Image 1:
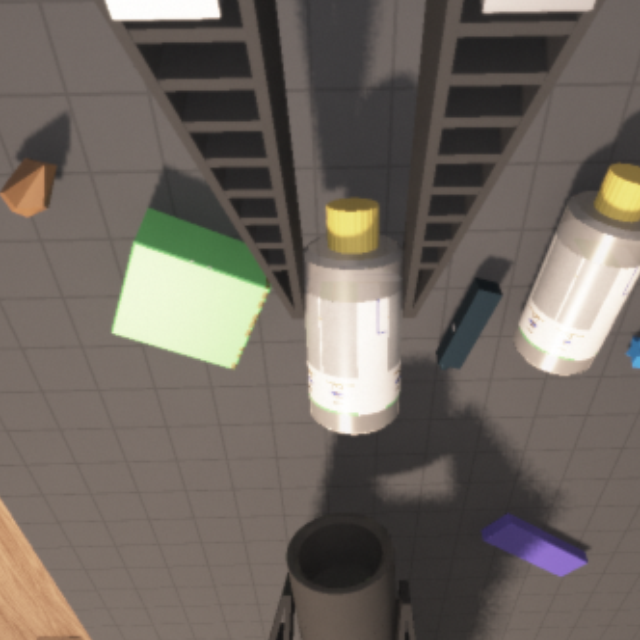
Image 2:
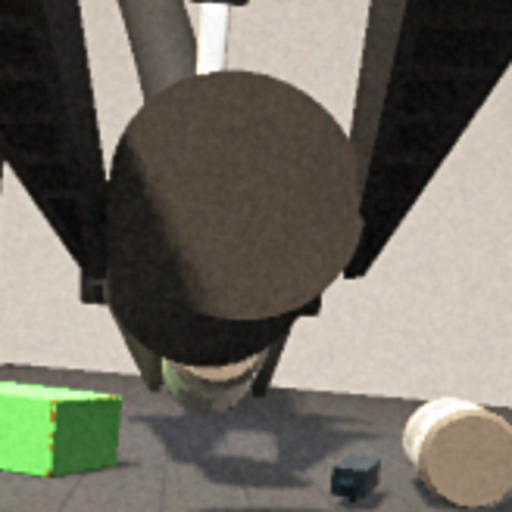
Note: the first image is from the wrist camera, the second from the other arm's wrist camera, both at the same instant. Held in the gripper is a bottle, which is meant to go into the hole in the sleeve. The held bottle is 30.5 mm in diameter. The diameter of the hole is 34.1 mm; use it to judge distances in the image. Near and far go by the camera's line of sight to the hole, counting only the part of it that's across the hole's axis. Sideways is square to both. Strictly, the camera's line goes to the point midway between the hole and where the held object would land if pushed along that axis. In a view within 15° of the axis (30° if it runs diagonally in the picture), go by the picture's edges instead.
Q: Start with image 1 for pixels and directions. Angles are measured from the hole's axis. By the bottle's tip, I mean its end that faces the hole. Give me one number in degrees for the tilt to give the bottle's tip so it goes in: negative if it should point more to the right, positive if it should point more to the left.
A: -4°
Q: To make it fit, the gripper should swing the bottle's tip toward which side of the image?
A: Right
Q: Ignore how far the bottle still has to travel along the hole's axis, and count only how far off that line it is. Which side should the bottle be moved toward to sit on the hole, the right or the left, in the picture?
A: left
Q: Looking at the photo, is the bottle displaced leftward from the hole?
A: No
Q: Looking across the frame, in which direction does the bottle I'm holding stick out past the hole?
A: To the right.
